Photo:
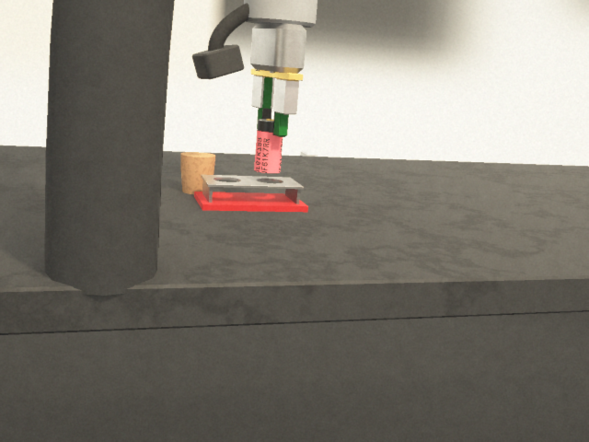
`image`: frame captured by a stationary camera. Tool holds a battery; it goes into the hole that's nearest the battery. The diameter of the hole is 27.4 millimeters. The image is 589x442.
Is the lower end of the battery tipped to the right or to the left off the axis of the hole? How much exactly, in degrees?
0 degrees

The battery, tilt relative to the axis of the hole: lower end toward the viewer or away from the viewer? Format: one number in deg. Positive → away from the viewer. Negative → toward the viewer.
-1

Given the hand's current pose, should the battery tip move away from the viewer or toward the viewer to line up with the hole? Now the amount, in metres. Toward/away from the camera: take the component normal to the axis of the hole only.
Unclear from this view: probably between 0.0050 m toward and 0.0190 m away. A closer look or another angle would help.

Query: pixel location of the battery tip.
(267, 171)

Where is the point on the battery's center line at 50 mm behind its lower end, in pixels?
(270, 120)

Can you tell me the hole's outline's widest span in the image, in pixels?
27 px

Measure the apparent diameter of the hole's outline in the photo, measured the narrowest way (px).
5 px

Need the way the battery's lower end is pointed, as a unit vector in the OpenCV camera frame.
[-0.08, 0.97, 0.22]

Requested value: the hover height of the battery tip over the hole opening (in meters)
0.0097 m

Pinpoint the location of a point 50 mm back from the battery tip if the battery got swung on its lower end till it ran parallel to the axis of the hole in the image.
(270, 120)

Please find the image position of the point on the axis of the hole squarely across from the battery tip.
(270, 171)

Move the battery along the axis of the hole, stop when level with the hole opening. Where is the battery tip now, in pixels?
(266, 180)
